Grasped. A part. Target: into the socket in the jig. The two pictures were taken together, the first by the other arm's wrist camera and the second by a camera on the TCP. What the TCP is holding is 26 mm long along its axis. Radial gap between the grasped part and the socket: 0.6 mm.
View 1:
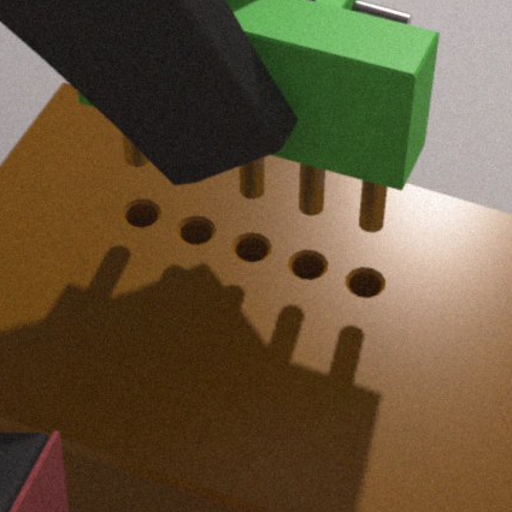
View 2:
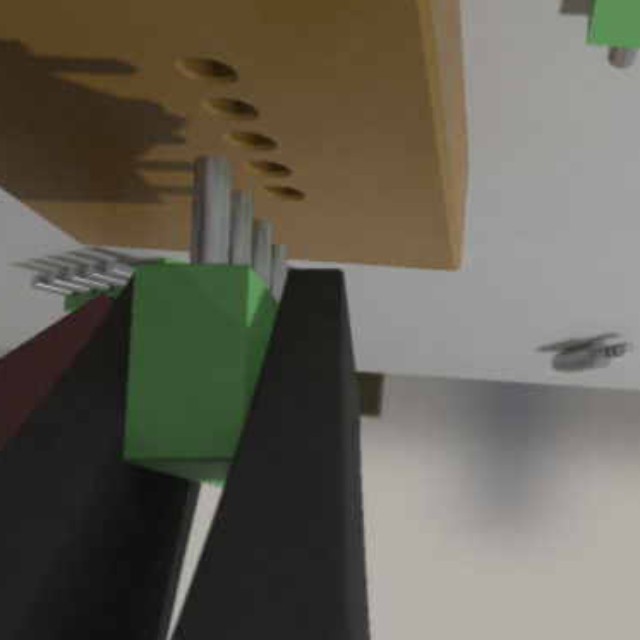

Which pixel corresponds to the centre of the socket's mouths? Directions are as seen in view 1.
(251, 247)
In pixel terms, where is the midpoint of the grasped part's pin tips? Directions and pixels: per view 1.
(252, 190)
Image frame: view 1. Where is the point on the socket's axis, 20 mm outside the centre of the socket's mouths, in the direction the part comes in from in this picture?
(250, 133)
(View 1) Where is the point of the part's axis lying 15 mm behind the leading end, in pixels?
(250, 92)
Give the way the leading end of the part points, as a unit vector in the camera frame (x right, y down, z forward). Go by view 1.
[-0.06, 0.62, 0.78]
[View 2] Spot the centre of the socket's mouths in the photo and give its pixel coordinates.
(250, 141)
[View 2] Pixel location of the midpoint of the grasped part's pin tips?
(256, 224)
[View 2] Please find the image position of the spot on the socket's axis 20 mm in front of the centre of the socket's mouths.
(229, 332)
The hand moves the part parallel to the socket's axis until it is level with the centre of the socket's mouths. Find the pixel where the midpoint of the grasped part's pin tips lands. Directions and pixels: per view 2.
(265, 141)
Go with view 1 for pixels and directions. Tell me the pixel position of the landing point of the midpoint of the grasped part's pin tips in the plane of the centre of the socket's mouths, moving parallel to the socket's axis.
(252, 237)
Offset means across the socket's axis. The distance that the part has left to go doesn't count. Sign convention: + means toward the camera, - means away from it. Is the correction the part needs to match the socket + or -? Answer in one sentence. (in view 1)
The correction is +.
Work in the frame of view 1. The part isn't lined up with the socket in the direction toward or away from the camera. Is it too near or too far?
Too far
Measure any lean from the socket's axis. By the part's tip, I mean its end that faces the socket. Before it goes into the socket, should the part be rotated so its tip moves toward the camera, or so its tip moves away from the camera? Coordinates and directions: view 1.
It should be rotated so its tip moves away from the camera.
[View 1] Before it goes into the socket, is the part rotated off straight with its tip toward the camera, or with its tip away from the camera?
It's rotated with its tip toward the camera.
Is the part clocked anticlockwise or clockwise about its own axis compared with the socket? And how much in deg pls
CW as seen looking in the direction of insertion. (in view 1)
0 degrees
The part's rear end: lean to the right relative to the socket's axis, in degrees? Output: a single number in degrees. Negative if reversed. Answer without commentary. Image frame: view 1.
0
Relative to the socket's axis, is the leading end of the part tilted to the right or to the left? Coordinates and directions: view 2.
left
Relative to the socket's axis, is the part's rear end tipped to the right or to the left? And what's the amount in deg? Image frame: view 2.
3 degrees right
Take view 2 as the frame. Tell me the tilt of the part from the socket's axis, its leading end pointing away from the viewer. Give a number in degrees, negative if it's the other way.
3
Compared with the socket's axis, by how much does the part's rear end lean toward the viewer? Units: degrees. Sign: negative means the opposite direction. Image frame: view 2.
3
